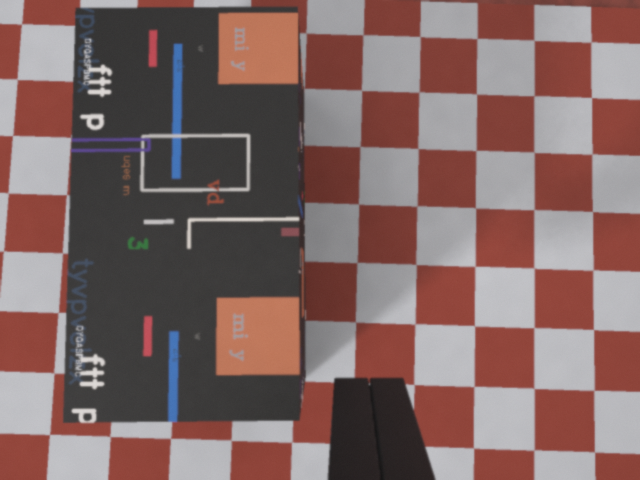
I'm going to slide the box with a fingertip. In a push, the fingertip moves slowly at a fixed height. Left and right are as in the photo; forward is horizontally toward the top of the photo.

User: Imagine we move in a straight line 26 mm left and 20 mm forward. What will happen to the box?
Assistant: It slides, and turns clockwise by about 20° (seen from above).

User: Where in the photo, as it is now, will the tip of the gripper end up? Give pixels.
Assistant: [239, 298]

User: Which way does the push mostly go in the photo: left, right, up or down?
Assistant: left

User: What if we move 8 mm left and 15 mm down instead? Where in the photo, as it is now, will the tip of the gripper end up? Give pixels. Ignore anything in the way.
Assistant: [328, 384]

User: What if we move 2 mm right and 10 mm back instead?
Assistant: [377, 448]

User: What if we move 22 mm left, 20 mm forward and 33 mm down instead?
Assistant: [275, 293]
